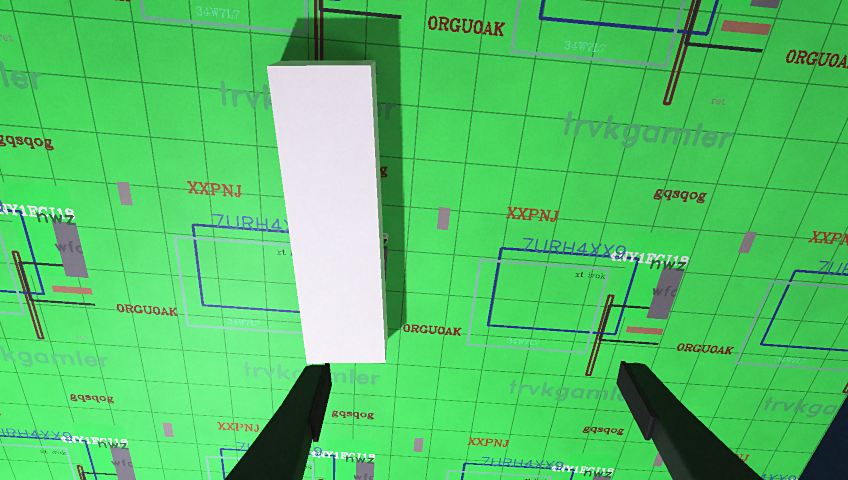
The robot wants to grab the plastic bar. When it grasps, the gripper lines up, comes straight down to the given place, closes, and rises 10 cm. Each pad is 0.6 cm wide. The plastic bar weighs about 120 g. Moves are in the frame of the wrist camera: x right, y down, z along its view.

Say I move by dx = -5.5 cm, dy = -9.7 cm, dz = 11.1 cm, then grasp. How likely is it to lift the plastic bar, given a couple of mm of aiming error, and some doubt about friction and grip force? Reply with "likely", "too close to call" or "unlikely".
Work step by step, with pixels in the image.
Open fingertips: (251, 75) and (387, 74)
Their height above the table: 1.1 cm
Way in: clear.
The fingers overlap it by 0.9 cm from their tips.
Width at the pads: 4.1 cm
Once gripped, the pads press on it head-on.
Weight: about 120 g
Center of mass: (337, 226), 7.0 cm horizontally from the middle of where it's gripped
The pads can hold that.
Answer: likely

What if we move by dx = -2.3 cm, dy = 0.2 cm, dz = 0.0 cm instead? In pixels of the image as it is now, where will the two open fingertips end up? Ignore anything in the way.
(218, 382) and (505, 381)

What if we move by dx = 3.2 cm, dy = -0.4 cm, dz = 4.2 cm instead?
(468, 319) and (670, 318)

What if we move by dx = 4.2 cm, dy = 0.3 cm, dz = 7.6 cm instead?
(489, 324) and (653, 323)
